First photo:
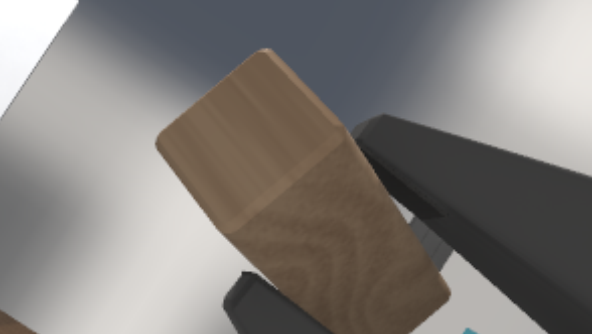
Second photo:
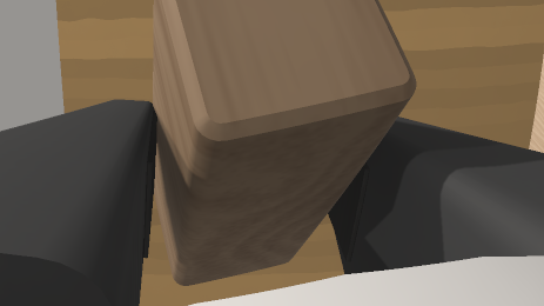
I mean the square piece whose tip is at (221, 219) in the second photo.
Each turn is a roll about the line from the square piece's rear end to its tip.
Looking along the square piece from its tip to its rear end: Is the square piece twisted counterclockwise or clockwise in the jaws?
Clockwise
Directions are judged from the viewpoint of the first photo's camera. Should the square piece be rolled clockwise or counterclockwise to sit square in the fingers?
Counterclockwise
